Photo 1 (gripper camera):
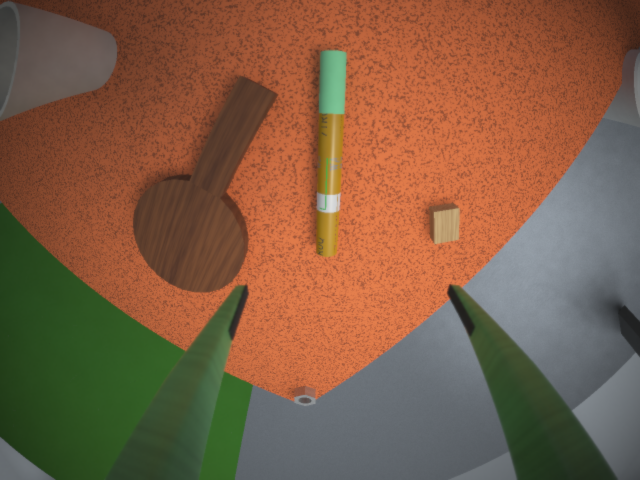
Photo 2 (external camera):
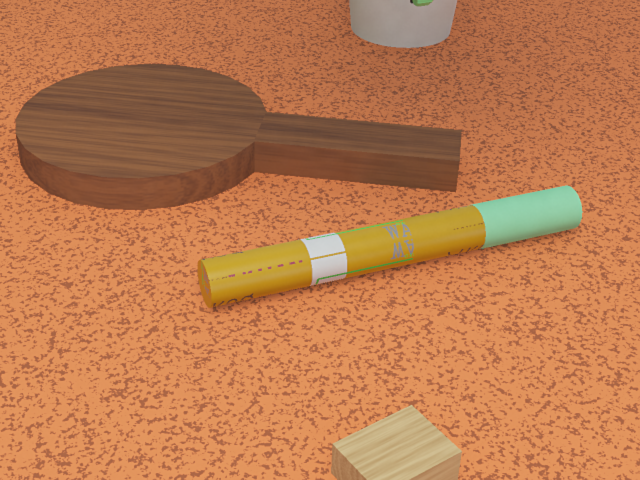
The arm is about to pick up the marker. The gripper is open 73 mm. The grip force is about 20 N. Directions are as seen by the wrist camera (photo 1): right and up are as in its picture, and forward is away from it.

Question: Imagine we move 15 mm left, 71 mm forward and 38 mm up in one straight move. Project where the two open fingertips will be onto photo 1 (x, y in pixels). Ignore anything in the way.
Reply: (253, 206) and (372, 206)

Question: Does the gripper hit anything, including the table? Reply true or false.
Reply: false
